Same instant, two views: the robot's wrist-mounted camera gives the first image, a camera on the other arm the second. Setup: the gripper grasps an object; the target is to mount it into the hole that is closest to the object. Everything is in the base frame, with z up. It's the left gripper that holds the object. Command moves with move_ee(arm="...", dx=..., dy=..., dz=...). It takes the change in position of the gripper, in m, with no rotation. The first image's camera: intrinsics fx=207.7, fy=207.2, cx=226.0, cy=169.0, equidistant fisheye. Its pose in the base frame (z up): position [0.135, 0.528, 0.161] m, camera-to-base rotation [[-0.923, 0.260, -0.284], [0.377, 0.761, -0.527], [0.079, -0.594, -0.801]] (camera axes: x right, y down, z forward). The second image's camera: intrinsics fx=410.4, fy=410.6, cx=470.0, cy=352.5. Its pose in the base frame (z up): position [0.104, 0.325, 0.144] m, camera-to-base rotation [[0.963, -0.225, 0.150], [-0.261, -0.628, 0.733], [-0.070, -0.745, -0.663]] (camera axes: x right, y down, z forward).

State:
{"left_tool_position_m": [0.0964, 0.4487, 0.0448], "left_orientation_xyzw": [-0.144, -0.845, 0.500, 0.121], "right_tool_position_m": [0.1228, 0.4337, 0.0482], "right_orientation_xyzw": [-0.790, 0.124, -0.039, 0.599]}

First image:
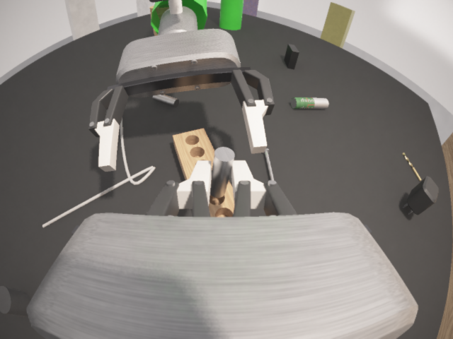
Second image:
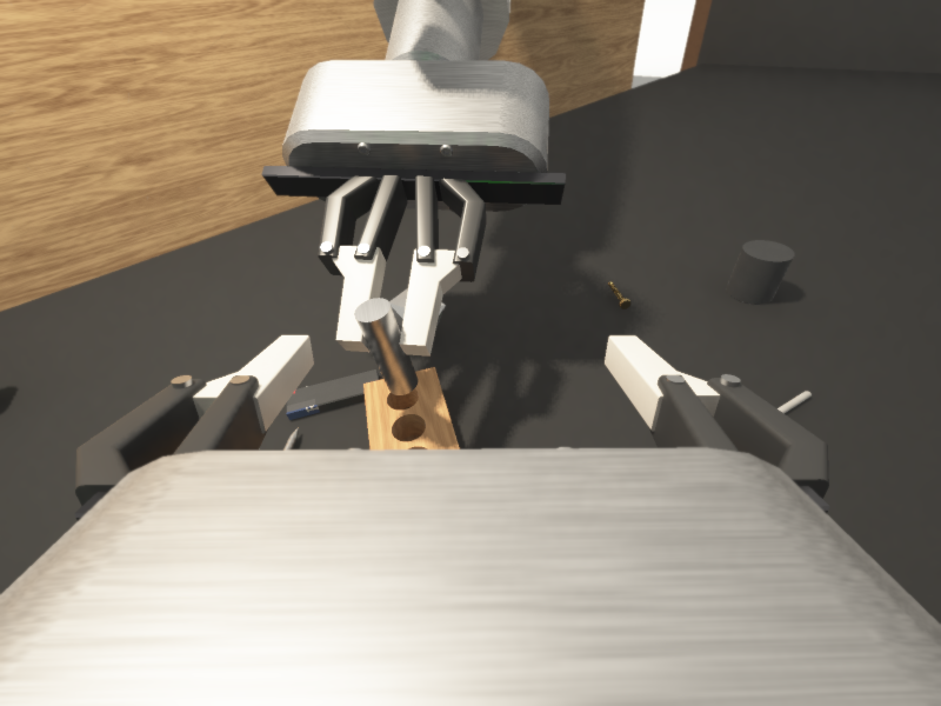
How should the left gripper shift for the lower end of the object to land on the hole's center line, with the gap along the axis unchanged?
move_ee(arm="left", dx=-0.0023, dy=-0.0058, dz=0.0000)
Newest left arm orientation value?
[-0.144, -0.845, 0.500, 0.121]
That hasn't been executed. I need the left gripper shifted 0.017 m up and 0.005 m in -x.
move_ee(arm="left", dx=-0.0050, dy=0.0000, dz=0.0170)
